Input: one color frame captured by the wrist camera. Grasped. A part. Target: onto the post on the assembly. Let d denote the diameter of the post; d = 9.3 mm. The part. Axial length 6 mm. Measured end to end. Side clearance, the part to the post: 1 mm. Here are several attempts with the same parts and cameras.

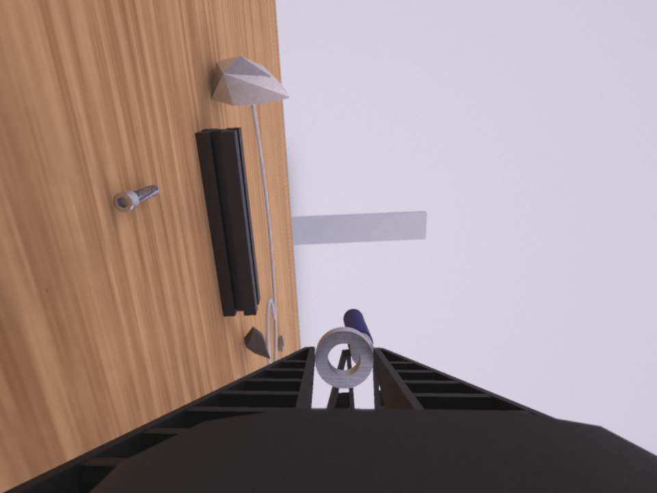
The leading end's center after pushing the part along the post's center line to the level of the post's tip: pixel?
[343, 348]

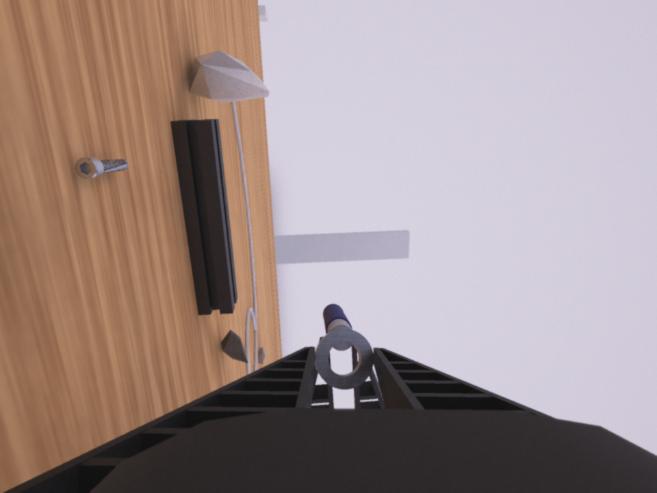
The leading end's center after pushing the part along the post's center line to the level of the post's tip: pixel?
[342, 356]

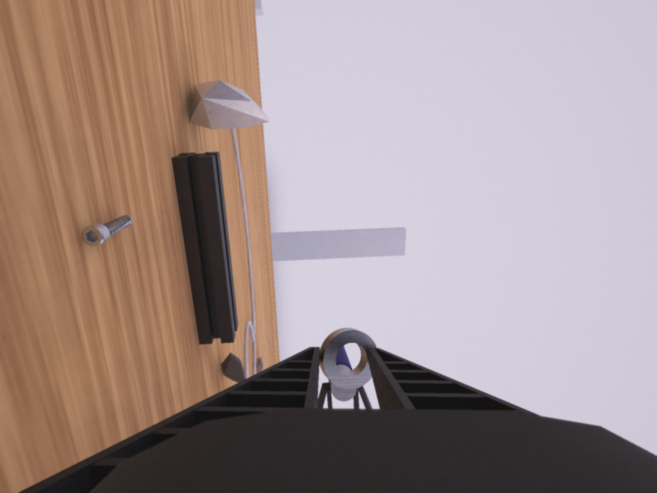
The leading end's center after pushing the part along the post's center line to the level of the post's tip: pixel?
[344, 352]

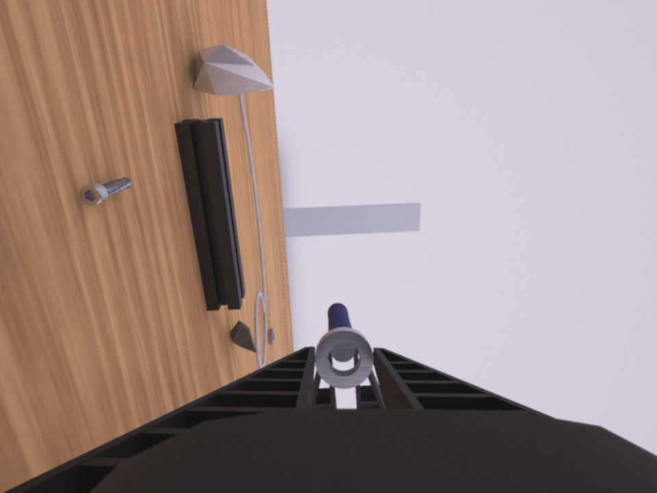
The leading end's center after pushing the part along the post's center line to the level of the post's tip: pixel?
[342, 349]
